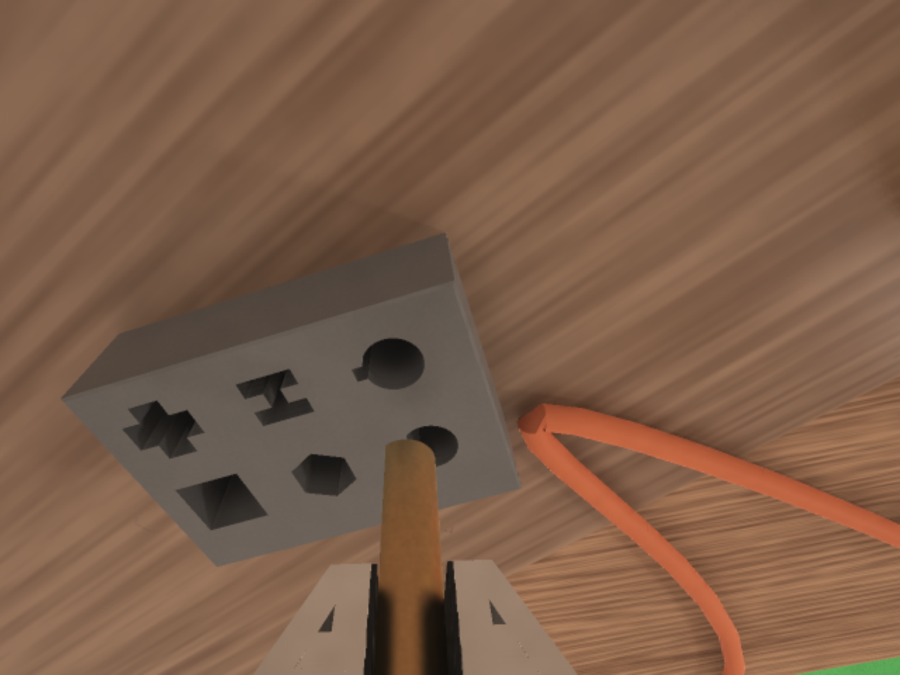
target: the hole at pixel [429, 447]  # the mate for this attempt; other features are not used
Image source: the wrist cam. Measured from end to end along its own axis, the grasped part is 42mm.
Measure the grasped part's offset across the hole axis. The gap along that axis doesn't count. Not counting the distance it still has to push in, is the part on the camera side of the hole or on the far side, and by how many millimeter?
On the camera side, 7.1 mm.
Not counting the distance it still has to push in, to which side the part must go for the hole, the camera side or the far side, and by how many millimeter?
To the far side, 7.1 mm.
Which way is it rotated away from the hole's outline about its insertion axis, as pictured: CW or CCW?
CW
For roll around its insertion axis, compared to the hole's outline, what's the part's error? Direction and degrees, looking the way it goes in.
Clockwise 14°
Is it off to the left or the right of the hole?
left
